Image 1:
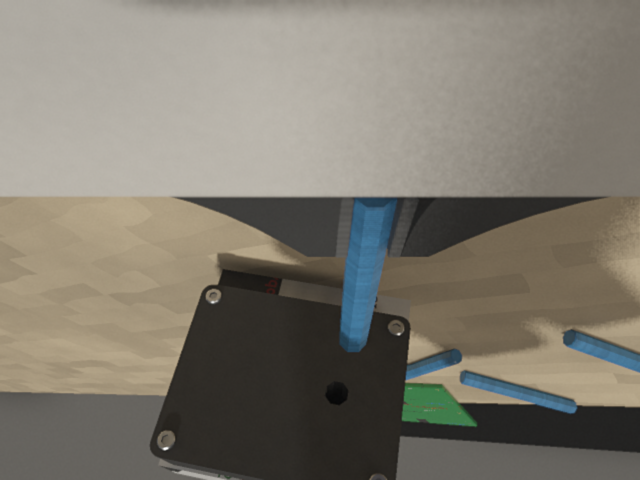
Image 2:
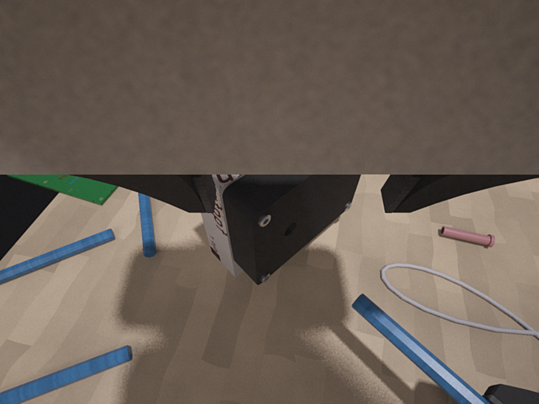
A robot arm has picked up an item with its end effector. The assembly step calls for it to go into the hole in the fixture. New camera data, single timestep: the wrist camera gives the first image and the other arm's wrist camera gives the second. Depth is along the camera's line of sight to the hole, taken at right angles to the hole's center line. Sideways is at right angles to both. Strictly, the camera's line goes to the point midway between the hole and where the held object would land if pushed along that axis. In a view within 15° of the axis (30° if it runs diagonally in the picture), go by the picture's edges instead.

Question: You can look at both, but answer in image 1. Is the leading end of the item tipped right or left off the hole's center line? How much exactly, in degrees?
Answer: 0.0°
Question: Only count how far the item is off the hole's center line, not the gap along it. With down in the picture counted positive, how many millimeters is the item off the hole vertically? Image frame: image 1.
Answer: -4 mm
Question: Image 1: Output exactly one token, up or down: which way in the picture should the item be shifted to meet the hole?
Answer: down
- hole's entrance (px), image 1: x=336, y=393
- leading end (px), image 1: x=352, y=339
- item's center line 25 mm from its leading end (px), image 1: x=357, y=302
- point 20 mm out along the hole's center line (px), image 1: x=338, y=376
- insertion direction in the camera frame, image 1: [0.01, 0.52, 0.85]
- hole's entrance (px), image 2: x=290, y=229
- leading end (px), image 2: x=356, y=299
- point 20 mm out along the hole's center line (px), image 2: x=321, y=255
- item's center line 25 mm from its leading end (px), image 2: x=407, y=344
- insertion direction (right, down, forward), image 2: [-0.68, -0.57, 0.46]
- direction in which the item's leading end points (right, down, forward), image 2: [-0.68, -0.57, 0.46]
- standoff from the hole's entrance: 43 mm
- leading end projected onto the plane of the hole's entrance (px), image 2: x=286, y=237
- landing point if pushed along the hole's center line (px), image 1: x=346, y=382
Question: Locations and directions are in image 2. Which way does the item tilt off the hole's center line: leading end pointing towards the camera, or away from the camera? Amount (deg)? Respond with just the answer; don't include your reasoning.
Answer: 0.0°
